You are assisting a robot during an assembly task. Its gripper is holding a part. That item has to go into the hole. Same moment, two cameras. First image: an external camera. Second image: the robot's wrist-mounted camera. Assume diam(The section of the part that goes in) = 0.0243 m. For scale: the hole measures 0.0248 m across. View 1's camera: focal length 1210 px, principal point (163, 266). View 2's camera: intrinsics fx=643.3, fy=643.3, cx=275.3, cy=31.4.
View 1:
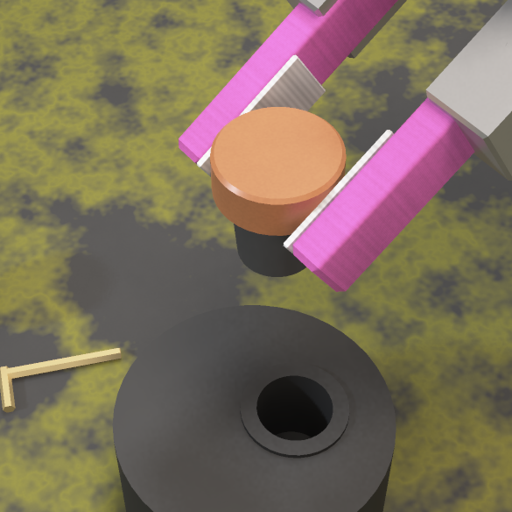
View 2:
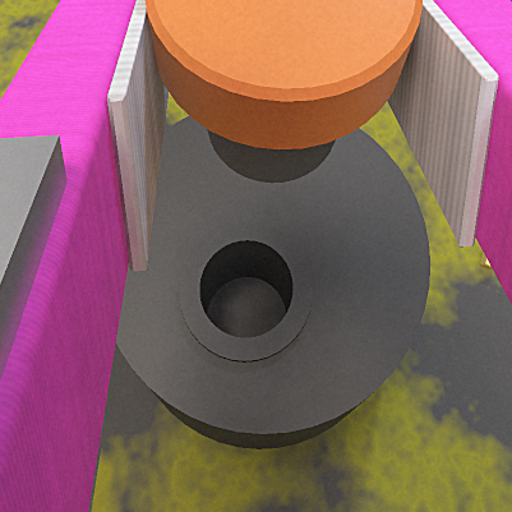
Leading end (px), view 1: (276, 246)
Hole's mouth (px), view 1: (294, 407)
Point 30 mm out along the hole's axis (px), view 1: (297, 355)
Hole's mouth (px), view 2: (246, 286)
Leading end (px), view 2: (272, 121)
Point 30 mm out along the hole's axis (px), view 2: (246, 251)
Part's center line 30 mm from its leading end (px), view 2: (281, 10)
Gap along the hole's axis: 81.6 mm
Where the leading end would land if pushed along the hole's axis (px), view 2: (262, 265)
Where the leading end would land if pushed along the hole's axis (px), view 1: (273, 406)
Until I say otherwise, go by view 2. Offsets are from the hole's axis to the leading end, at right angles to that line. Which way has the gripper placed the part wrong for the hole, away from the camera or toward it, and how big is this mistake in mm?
Away from the camera, 5.5 mm.
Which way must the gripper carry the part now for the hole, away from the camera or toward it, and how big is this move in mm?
Toward the camera, 5.5 mm.
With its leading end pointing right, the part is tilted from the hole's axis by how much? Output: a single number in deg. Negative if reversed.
-0.5
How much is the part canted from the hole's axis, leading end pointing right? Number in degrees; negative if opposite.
-0.5
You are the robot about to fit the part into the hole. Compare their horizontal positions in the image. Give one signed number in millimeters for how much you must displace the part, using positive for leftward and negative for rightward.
+4.2 mm
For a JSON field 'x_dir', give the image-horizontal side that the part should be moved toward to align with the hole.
left
